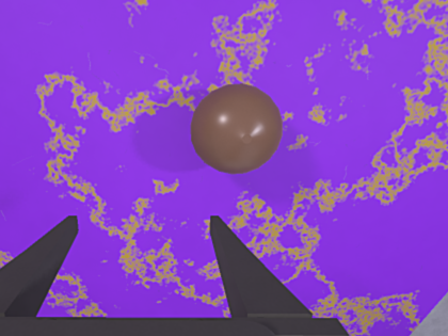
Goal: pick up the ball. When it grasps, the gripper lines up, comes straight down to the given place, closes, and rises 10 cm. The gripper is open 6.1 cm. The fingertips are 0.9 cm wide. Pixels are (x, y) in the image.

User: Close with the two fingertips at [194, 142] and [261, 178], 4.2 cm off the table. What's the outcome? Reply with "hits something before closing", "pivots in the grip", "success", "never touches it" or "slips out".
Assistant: hits something before closing
